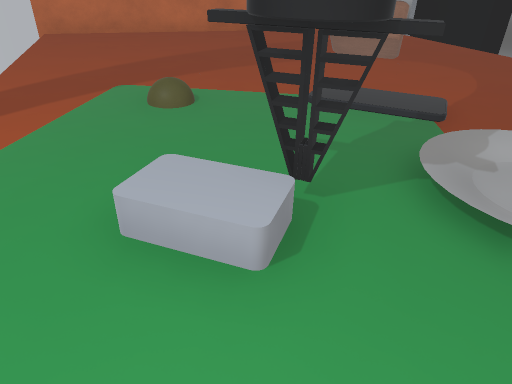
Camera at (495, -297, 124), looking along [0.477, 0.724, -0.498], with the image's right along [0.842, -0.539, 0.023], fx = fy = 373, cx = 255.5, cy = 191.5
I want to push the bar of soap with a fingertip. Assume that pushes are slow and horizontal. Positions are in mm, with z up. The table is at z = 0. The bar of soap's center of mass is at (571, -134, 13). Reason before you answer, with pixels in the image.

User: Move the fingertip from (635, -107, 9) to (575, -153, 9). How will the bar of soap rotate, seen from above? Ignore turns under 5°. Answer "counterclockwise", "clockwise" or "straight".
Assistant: Center of mass: (208, 204)
Path: (274, 167) to (231, 225)
Looking along the push, its line passes 18 mm left of the center of mass.
Pushing on the left turns it clockwise.
Answer: clockwise
